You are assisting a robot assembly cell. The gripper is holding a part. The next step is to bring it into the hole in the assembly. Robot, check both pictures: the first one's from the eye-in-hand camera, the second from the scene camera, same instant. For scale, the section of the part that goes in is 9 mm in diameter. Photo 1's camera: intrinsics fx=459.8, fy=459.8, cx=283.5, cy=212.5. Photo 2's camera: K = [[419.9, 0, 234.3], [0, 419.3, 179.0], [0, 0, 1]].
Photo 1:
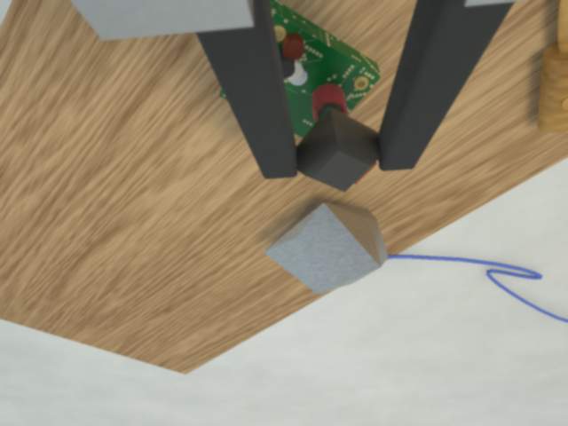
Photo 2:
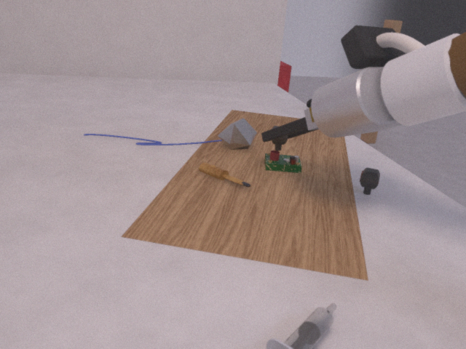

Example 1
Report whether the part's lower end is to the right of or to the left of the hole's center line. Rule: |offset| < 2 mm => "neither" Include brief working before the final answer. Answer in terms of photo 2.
Tip at (278, 149), hole at (275, 151)
Gap along the axis ≈ 4.2 mm
Pushed straight in, it lands at (277, 152)
Its miss has a component of 2.5 px to the right
Scale that way ≈ 0.74 px/mm
Offset = 2.5 / 0.74 = 3.4 mm
=> Right
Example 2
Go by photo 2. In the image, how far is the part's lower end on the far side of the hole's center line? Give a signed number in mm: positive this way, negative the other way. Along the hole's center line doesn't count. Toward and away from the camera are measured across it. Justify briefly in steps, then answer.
Photo 2: tip at (278, 149), hole at (275, 151)
Photo 1: tip at (329, 112), hole at (330, 114)
Let g be the gap along the axis, d the offset away from photo 2's camera, and s the offset to the right in photo 2
s ≈ 3.4 mm
In photo 2 it looks 3.1 mm out along the axis: 0.95 g + 0.33 d = 3.1
In photo 1 it looks -0.4 mm across the axis (right is positive): -0.76 d - 0.65 s = -0.4
Solving: g = 4.1 mm, d = -2.4 mm
=> -2.4
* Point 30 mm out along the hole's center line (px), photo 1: (338, 169)
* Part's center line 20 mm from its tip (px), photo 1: (337, 149)
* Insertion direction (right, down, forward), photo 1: [-0.02, -0.75, 0.67]
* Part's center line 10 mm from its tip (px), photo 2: (278, 142)
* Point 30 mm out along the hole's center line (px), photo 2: (277, 130)
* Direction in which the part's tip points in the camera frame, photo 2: [-0.03, 0.91, 0.41]
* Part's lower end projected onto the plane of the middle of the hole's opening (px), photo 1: (328, 105)
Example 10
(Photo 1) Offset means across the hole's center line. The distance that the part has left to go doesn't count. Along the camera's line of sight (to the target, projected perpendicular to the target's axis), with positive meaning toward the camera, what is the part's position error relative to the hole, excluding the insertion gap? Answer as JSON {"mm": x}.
{"mm": 4.2}
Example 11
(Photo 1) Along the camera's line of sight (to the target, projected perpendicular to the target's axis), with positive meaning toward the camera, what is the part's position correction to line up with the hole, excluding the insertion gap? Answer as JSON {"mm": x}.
{"mm": -4.2}
